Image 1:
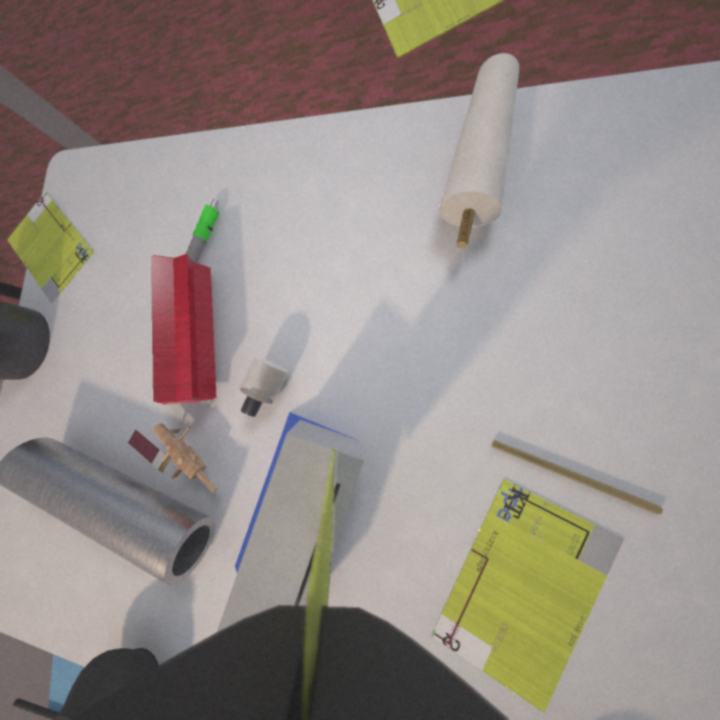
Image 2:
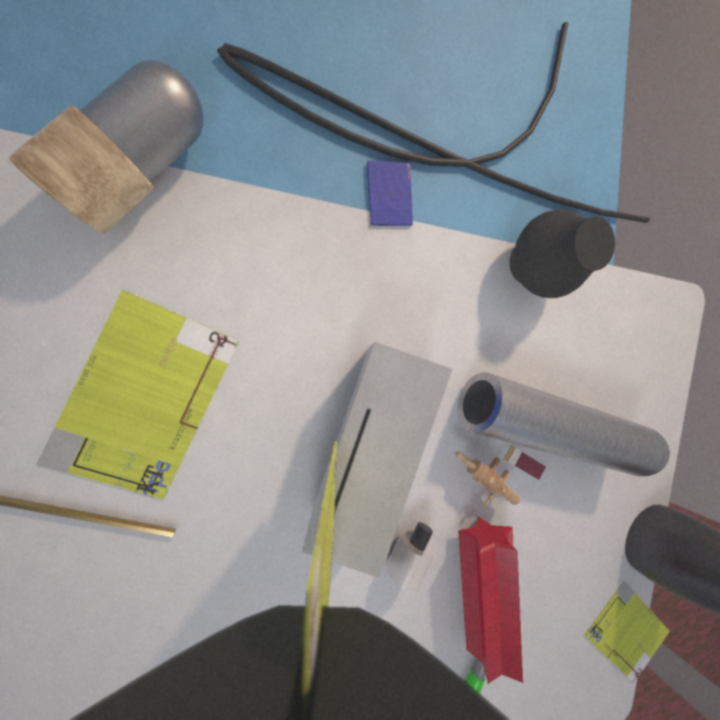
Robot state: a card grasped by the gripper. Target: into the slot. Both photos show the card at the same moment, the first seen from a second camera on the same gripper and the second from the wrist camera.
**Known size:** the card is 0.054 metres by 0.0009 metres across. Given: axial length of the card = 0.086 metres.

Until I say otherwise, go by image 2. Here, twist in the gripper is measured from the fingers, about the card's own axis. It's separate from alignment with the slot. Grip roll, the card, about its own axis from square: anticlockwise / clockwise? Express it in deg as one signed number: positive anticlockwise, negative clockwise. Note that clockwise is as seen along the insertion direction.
0
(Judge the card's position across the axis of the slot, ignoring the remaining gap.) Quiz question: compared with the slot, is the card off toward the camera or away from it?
Away from it
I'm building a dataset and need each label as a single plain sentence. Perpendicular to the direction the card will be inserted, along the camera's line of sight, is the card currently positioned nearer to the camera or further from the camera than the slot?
It is positioned further from the camera.
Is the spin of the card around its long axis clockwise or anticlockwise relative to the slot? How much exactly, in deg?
17° anticlockwise
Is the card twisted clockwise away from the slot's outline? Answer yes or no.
No
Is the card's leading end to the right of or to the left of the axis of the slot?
Left
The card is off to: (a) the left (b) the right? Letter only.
a
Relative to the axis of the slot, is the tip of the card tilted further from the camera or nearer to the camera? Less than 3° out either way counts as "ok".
ok
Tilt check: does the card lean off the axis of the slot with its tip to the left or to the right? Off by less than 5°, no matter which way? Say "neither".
neither
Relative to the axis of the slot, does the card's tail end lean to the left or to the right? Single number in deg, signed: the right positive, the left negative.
0
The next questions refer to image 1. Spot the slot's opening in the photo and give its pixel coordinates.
(317, 544)
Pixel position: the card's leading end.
(332, 511)
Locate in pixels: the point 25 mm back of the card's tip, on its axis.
(328, 544)
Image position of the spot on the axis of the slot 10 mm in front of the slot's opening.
(315, 558)
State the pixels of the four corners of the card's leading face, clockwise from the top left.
(333, 451), (335, 451), (330, 571), (328, 571)
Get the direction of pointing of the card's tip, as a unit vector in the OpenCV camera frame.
[-0.02, 0.02, 1.00]
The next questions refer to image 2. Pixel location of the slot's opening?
(348, 468)
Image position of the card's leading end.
(333, 504)
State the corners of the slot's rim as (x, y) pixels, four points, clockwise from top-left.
(366, 408), (371, 410), (329, 529), (325, 527)
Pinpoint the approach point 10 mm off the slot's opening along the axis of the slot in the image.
(348, 477)
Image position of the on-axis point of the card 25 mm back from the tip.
(329, 537)
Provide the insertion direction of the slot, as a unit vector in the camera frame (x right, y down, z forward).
[-0.01, -0.01, 1.00]
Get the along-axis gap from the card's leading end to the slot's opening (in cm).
0.13
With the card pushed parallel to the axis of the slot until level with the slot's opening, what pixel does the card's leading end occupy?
(333, 503)
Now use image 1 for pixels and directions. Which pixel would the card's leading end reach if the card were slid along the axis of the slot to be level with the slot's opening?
(332, 509)
